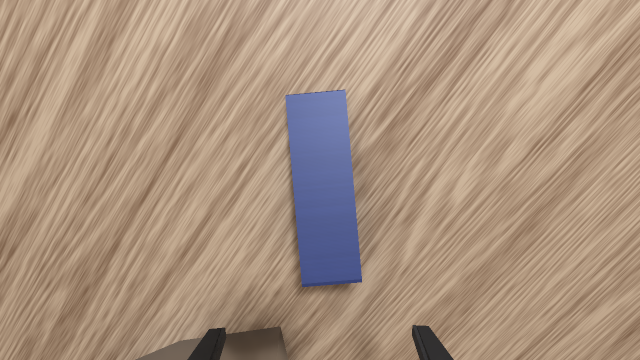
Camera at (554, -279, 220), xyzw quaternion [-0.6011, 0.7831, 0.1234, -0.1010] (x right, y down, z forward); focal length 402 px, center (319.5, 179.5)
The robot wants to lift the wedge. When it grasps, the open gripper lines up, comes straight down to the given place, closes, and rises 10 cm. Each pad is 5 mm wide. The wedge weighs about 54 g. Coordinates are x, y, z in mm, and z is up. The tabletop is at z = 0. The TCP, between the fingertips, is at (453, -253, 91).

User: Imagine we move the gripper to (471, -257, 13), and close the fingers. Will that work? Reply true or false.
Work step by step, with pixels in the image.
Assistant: Open fingertips: (252, 210) and (381, 208)
Their height above the table: 13 mm
Way in: clear.
The fingers overlap it by 12 mm from their tips.
Width at the pads: 32 mm
Once gripped, the pads press on it head-on.
Weight: about 54 g
Center of mass: (325, 207), 1 mm horizontally from the middle of where it's gripped
The pads can hold that.
Answer: true

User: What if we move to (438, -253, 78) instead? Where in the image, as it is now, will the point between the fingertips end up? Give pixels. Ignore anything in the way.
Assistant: (327, 338)
